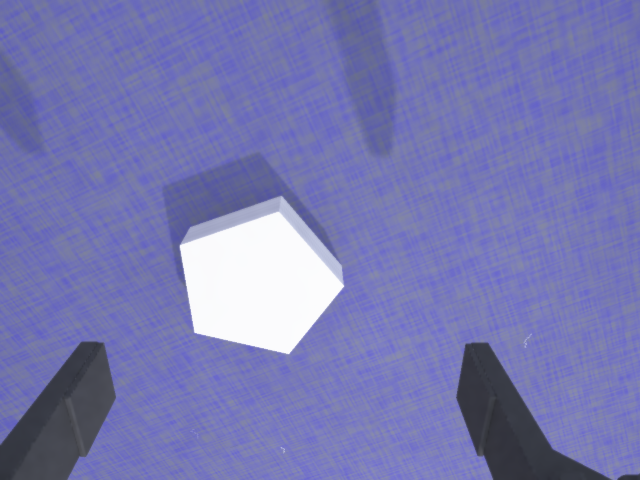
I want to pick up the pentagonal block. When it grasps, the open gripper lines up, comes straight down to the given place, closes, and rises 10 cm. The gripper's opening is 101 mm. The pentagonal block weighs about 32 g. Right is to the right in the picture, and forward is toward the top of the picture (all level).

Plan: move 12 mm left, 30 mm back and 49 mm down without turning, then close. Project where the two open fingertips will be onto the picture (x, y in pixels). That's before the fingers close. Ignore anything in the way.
[141, 347] and [389, 347]

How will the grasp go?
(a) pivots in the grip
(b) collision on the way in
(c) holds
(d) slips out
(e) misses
d

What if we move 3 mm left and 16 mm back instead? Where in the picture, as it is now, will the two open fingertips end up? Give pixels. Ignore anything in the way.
[109, 410] and [442, 410]

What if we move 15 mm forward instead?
[100, 328] and [466, 329]
